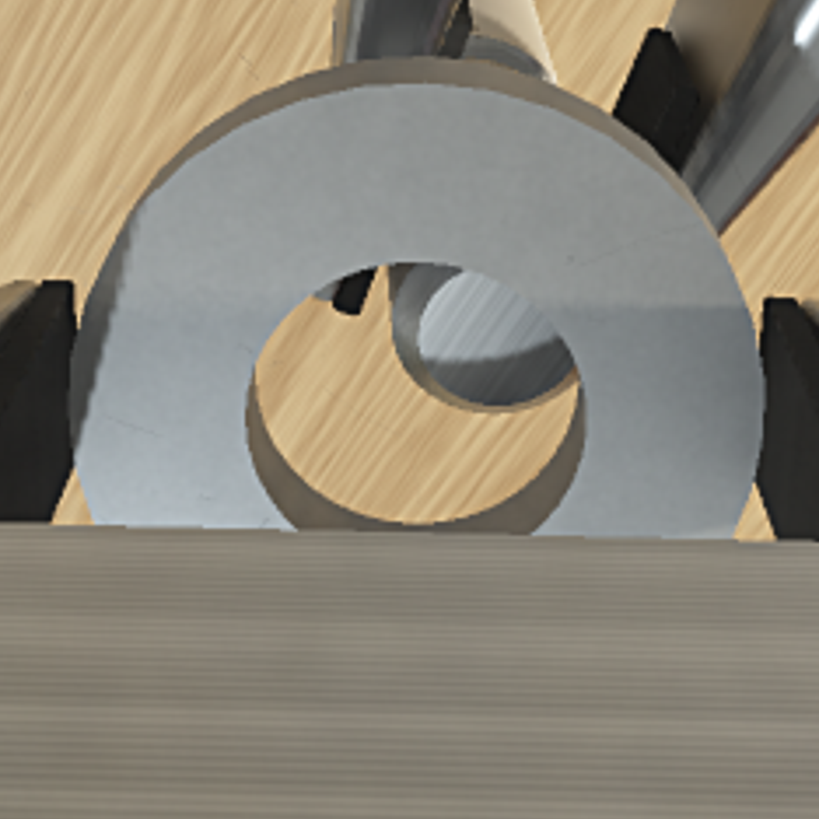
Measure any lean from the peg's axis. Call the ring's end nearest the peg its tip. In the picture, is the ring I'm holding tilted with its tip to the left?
No

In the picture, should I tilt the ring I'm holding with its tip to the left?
Yes

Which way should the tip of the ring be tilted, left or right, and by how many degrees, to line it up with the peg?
Left, 2 degrees

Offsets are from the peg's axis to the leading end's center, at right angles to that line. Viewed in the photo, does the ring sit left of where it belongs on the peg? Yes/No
Yes

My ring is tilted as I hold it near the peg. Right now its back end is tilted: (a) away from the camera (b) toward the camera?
b

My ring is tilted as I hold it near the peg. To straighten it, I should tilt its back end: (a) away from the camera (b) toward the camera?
a
